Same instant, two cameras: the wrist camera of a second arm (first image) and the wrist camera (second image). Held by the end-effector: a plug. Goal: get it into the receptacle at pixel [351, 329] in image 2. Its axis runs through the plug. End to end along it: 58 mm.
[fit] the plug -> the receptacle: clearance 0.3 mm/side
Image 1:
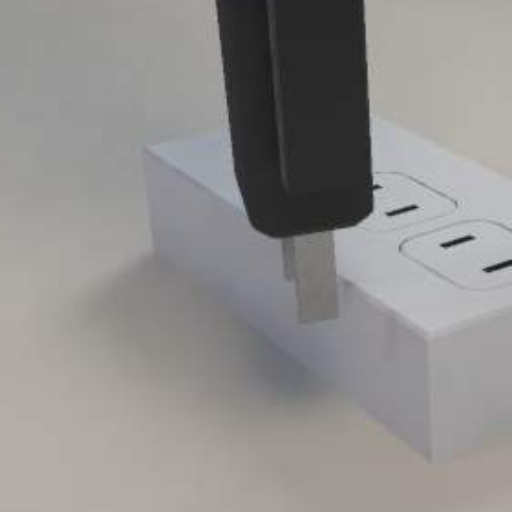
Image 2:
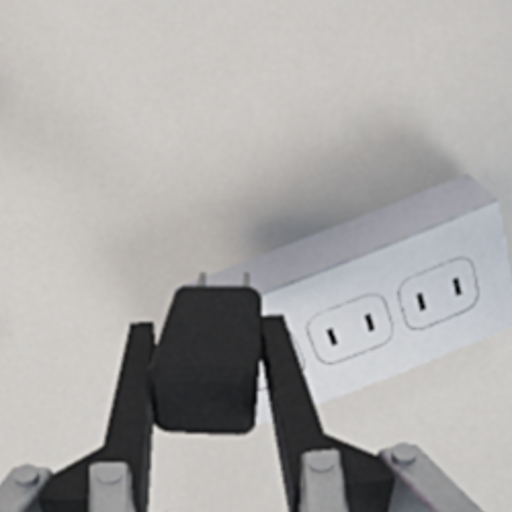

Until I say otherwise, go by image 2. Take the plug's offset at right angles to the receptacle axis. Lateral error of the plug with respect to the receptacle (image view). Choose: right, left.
Left
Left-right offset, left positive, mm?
32.4 mm
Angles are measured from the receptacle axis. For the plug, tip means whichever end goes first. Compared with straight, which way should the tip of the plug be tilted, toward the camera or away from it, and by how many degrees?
Toward the camera, 4°
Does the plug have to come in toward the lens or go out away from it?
out
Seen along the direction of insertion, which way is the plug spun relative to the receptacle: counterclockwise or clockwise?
It's spun clockwise.
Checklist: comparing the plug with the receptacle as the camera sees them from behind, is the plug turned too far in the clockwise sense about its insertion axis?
Yes
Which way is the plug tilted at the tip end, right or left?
Right
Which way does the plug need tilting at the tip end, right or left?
Left
